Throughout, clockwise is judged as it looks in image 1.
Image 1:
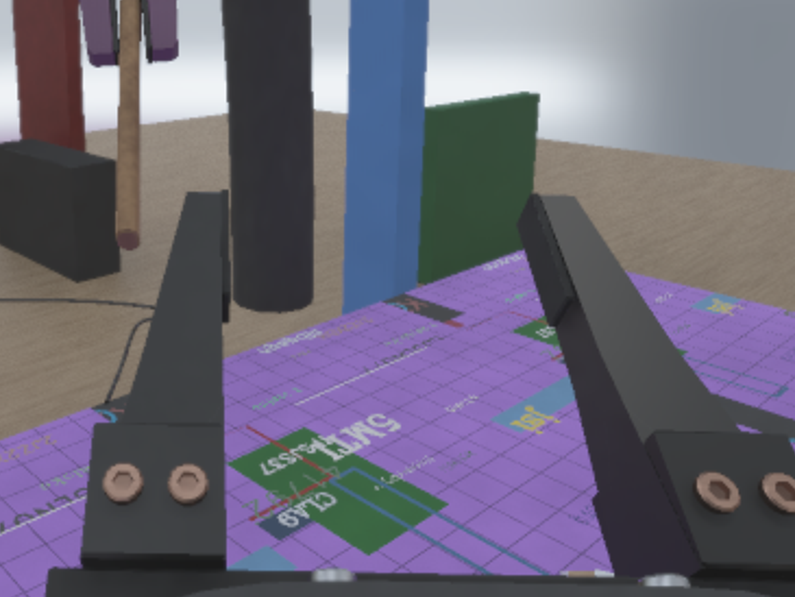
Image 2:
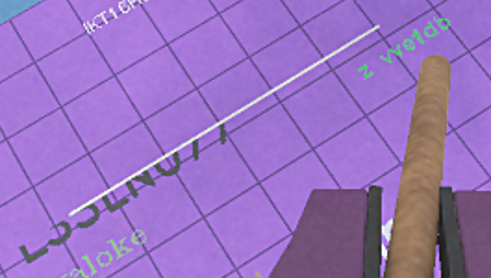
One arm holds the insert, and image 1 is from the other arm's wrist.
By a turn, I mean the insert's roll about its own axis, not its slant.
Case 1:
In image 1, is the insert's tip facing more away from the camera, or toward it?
toward
